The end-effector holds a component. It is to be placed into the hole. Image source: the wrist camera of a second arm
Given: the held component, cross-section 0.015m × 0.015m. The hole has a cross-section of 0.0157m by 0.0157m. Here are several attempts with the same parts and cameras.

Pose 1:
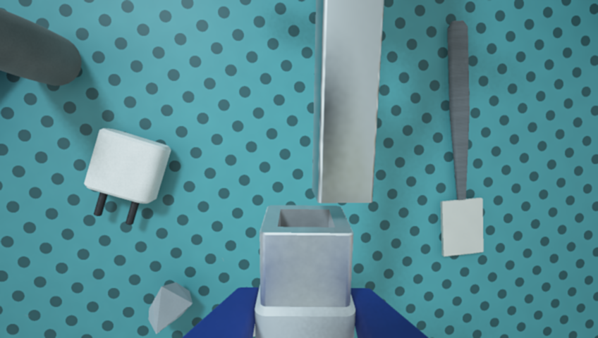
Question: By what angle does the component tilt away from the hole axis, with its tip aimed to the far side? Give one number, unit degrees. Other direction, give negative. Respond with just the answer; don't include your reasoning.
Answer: 0
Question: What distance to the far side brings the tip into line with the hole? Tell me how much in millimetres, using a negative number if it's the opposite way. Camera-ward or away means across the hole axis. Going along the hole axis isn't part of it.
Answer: 0
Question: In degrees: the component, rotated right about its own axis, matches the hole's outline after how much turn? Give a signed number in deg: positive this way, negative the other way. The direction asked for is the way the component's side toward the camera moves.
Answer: -4

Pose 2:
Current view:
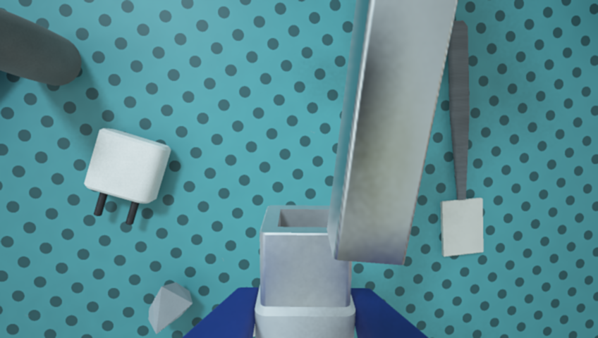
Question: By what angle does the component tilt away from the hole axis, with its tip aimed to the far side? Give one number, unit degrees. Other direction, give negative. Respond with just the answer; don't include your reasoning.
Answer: 4
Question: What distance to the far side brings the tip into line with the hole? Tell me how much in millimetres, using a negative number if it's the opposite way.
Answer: 20
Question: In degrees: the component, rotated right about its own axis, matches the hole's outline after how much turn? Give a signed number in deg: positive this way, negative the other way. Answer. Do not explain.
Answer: 0

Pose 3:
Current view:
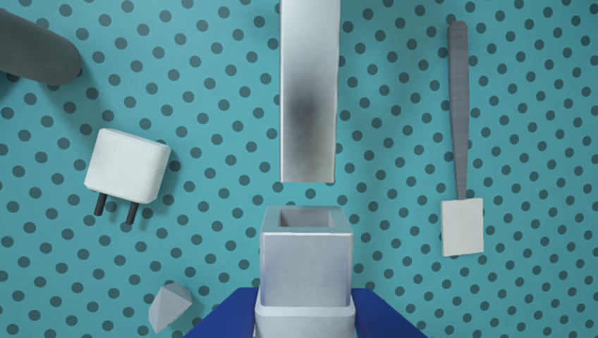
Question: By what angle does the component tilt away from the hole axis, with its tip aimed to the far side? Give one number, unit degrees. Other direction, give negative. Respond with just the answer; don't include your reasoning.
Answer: 0
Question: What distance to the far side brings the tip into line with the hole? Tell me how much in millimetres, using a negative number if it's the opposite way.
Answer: 0
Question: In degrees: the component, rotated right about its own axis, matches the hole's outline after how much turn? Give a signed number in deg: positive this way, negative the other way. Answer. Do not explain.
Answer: 0

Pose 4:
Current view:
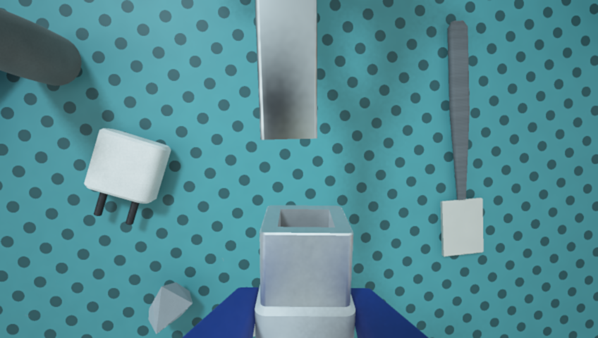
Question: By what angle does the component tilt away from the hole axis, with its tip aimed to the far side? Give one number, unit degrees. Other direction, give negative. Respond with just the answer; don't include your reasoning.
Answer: 1
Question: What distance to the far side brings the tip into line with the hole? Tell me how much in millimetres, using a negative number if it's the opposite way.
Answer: 0
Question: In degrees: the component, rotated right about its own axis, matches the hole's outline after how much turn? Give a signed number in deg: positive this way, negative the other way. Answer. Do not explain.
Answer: -6

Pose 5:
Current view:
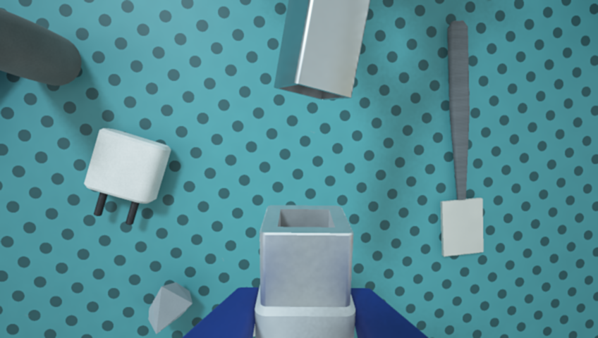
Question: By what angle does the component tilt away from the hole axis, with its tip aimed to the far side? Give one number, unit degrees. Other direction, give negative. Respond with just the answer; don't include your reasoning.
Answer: -5
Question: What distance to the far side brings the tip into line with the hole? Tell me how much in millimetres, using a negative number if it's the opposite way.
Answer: 9
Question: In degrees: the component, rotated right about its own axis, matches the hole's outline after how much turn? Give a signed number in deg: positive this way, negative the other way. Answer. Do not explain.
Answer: -24

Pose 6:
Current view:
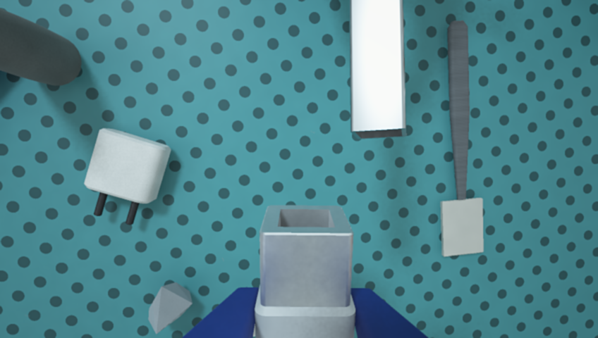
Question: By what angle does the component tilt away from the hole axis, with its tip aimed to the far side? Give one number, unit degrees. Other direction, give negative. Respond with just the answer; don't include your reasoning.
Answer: -14
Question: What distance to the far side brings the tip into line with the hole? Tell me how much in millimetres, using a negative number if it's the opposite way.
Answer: -8
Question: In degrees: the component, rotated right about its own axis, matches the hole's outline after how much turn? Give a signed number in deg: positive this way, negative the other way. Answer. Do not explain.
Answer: 20

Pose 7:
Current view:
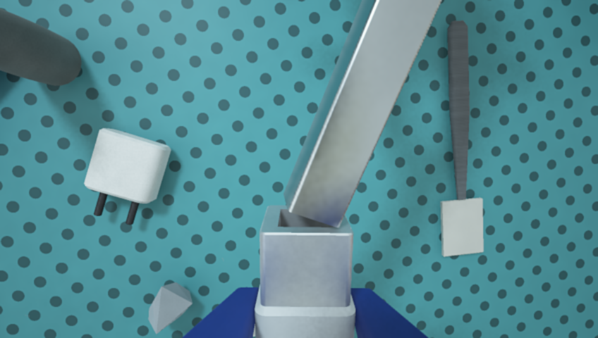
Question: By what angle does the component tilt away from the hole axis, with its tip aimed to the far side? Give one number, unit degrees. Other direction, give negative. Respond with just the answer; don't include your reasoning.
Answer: 0
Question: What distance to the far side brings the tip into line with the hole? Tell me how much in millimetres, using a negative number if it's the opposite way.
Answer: 4
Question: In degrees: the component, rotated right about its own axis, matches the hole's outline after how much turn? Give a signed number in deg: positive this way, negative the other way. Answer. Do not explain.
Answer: -8
